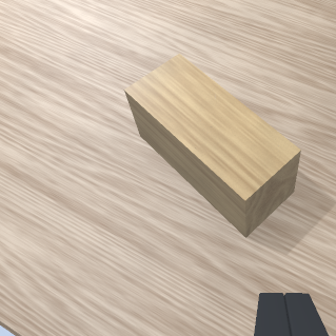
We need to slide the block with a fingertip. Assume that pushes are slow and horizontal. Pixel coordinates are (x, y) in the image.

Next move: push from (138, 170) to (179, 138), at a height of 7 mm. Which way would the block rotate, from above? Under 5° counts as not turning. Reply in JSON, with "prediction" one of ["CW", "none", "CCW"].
{"prediction": "CW"}
